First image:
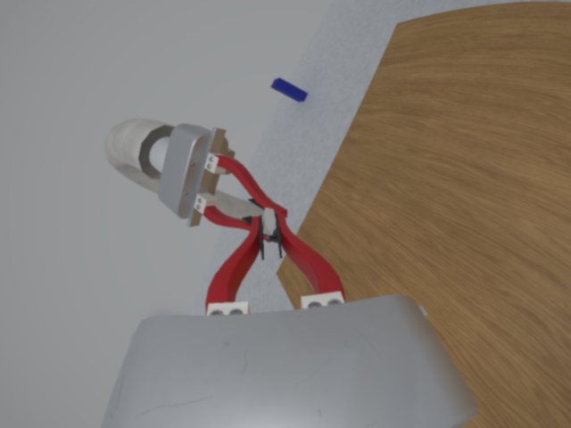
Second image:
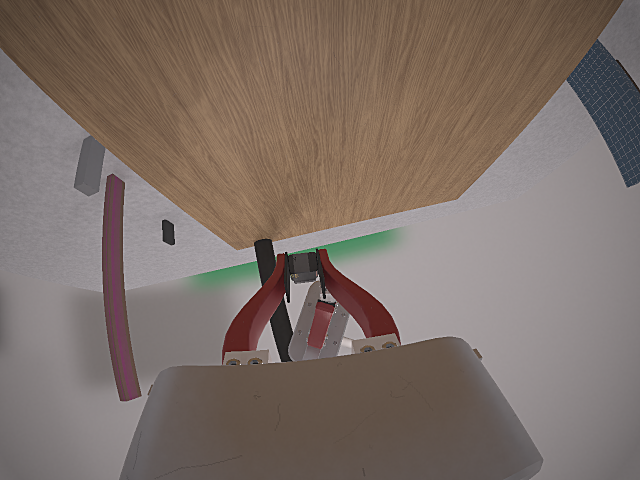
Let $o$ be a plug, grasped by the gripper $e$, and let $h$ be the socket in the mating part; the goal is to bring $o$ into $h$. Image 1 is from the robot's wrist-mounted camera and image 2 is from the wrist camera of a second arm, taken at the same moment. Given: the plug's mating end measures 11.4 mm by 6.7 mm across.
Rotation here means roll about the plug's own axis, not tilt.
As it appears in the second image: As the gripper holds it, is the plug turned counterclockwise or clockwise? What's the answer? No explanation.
Counterclockwise
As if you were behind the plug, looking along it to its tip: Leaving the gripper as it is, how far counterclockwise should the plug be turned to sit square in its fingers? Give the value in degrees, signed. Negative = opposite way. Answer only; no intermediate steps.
19.2
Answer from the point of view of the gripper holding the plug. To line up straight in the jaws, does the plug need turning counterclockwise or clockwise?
Counterclockwise
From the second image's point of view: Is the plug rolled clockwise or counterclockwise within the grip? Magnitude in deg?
Counterclockwise, 19.2°
